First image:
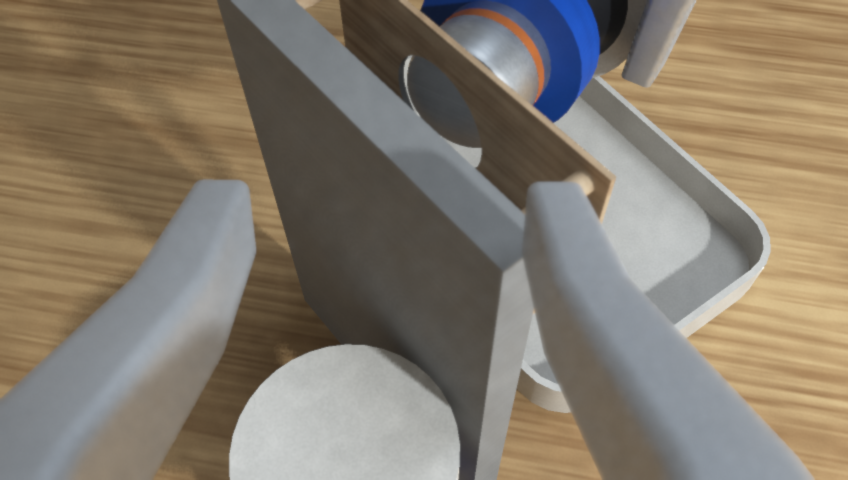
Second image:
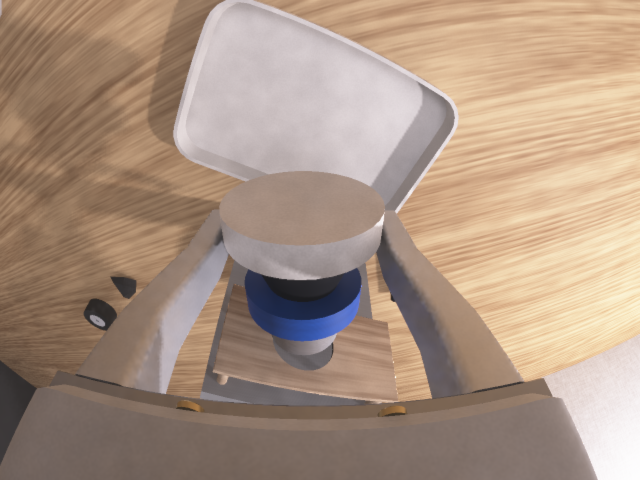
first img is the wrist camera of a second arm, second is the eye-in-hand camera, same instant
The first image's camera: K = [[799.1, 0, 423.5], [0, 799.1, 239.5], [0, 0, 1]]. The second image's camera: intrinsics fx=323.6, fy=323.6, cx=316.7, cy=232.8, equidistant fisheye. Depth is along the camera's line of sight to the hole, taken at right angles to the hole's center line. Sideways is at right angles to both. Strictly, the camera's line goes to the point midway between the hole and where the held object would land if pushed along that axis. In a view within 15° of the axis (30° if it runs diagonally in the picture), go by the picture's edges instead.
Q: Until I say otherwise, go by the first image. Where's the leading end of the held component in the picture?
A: (457, 99)
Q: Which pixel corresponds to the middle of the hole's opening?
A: (443, 111)
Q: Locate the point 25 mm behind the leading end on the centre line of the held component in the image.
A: (503, 47)
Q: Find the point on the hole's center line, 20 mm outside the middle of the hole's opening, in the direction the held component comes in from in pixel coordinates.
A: (505, 72)
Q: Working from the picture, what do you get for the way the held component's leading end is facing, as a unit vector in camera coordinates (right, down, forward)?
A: [-0.50, 0.65, -0.57]
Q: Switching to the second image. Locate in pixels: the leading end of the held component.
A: (304, 330)
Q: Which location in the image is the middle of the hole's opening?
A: (303, 341)
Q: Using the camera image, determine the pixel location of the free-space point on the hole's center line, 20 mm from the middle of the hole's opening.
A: (319, 320)
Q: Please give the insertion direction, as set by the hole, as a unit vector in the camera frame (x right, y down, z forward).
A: [-0.36, 0.72, 0.59]
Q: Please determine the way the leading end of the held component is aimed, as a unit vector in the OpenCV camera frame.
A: [-0.01, 0.85, 0.52]
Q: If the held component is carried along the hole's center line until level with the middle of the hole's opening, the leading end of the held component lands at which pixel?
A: (299, 337)
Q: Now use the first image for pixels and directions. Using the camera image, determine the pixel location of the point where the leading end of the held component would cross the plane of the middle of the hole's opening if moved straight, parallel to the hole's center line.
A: (437, 111)
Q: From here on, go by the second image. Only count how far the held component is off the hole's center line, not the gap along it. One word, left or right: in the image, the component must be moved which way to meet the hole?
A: right
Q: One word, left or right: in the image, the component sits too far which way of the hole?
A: left
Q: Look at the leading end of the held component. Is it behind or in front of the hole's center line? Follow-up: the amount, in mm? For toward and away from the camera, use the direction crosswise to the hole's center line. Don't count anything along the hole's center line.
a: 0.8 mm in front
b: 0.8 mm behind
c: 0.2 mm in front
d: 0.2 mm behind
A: b
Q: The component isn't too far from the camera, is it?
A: Yes, it is.
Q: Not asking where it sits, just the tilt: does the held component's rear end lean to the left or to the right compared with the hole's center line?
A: Left
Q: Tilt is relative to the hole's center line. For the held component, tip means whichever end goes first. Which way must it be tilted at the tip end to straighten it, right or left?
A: left
